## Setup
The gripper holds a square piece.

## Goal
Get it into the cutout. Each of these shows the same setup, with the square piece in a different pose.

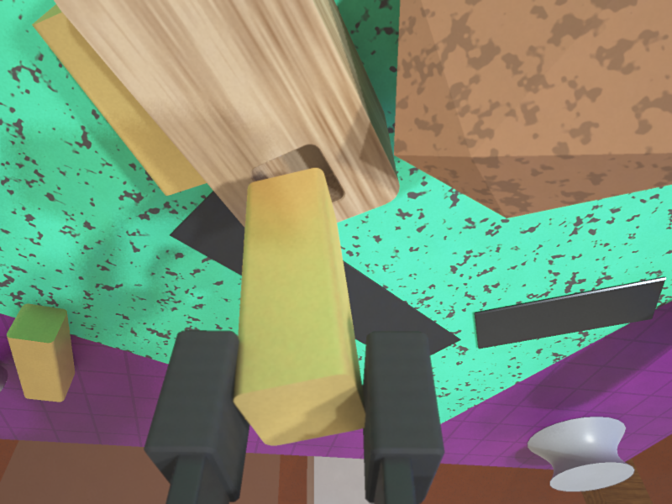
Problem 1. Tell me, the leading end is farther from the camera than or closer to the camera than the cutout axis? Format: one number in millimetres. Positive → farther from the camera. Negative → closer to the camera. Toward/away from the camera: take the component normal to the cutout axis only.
-1.5
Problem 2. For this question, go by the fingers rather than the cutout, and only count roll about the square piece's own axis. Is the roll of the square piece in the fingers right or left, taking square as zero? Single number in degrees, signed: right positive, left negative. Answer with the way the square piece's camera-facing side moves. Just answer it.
-12
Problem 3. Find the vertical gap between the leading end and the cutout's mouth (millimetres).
10.0

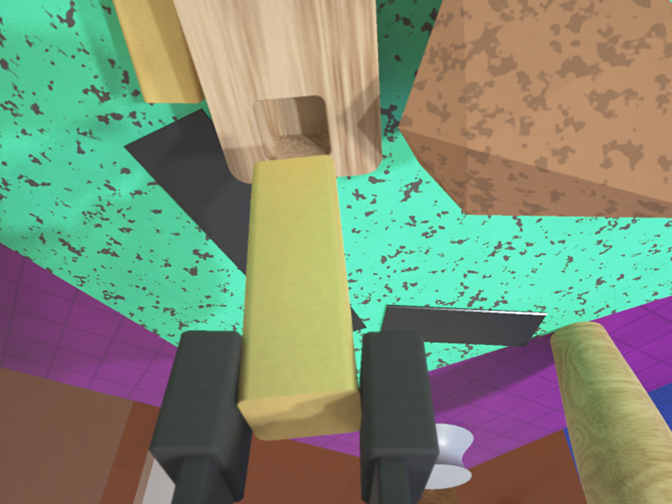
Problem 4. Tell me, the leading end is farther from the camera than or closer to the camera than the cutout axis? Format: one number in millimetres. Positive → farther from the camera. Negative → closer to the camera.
-0.5
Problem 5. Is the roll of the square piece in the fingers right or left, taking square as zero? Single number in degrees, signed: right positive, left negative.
-4
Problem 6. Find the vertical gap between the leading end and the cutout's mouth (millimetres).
24.1
